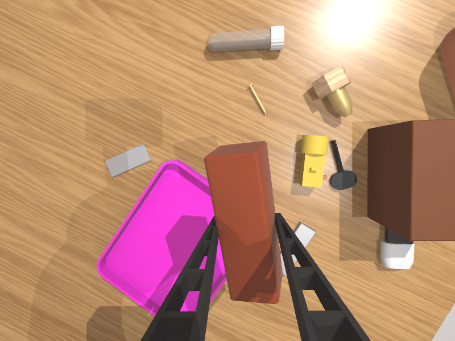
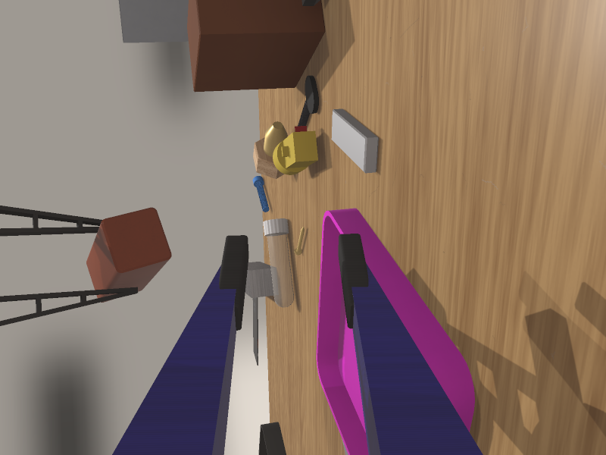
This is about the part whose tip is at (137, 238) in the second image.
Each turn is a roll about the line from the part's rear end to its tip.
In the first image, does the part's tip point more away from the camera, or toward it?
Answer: Away
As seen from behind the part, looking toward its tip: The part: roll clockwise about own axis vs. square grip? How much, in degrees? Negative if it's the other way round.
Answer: 13
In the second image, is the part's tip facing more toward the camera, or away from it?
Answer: Toward
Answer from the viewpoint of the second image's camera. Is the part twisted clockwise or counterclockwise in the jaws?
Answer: Counterclockwise
